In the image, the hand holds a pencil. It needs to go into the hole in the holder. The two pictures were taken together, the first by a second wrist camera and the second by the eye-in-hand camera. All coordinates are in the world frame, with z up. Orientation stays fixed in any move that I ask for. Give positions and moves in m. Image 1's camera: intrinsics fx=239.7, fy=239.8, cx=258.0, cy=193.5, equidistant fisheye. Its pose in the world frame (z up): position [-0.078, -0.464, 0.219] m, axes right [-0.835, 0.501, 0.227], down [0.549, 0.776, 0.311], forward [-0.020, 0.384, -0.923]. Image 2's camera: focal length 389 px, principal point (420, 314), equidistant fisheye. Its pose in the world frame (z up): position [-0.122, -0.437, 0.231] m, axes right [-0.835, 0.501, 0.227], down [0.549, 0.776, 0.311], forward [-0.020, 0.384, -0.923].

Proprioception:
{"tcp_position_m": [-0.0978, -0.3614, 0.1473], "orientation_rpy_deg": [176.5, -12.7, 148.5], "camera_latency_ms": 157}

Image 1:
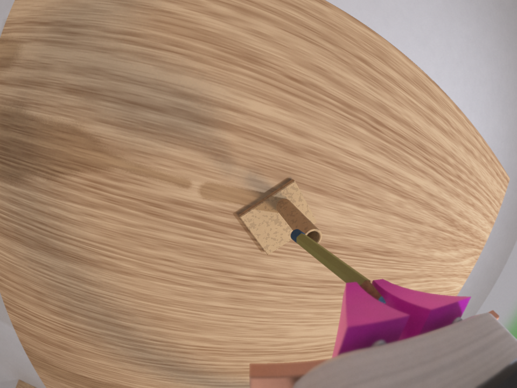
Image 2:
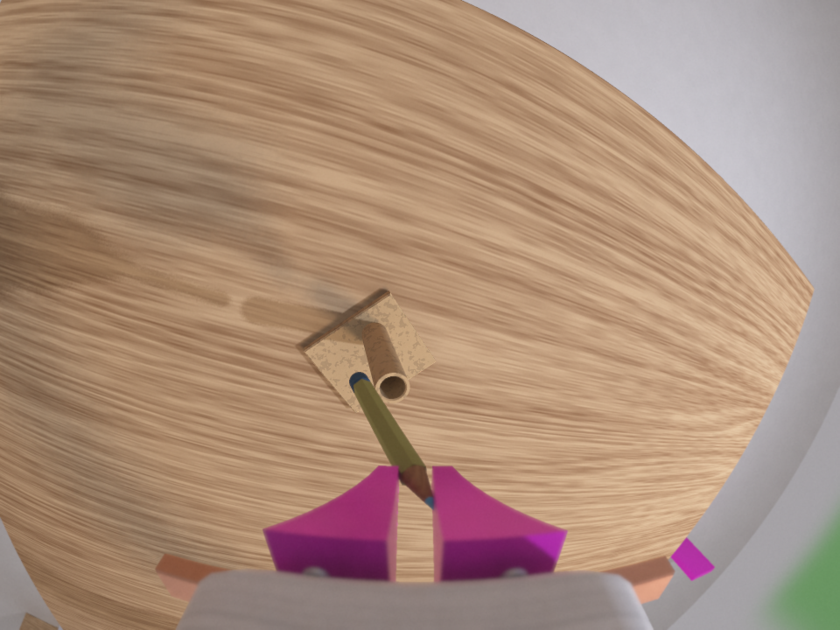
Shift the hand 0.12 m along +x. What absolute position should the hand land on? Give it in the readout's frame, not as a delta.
[0.0222, -0.3614, 0.1473]
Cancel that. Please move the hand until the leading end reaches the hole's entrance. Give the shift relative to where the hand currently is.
[-0.0098, 0.0139, -0.0018]
